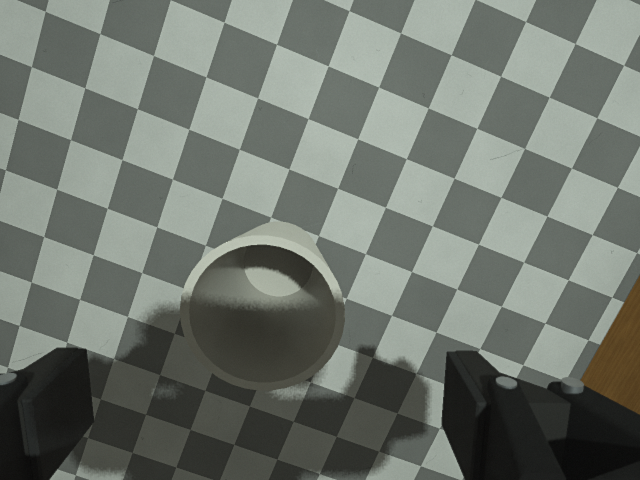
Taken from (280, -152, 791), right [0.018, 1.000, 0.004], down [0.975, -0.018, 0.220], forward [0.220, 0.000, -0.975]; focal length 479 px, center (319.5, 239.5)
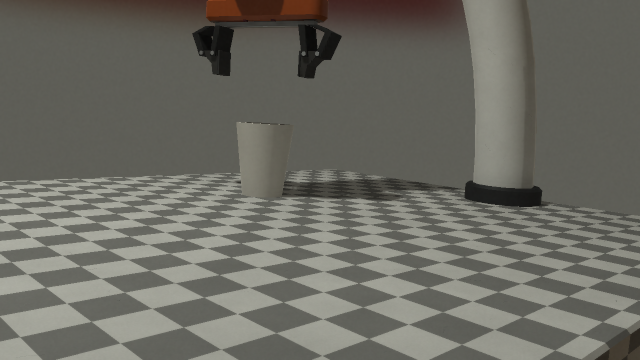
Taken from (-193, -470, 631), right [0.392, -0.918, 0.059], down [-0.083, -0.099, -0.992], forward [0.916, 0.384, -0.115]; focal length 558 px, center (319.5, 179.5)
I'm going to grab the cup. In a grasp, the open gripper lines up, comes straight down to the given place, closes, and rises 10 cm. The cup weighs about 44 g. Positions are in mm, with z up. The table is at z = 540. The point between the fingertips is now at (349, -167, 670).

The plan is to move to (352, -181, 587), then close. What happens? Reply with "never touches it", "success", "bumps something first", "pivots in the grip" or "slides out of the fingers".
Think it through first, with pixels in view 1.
Open fingertips: (146, 297) and (365, 299)
Their height above the table: 47 mm
Way in: clear.
The fingers overlap it by 31 mm from their tips.
Width at the pads: 60 mm
Once gripped, the pads press on it about 5° from head-on.
Weight: about 44 g
Center of mass: (272, 282), 5 mm horizontally from the middle of where it's gripped
The pads can hold that.
Answer: success

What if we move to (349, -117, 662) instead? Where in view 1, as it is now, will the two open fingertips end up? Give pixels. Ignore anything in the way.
(273, 368) and (605, 371)

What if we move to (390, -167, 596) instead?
(178, 383) and (397, 385)

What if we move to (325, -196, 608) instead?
(81, 251) and (331, 253)

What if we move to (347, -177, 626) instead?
(118, 320) and (386, 322)

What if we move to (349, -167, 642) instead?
(129, 343) and (422, 345)
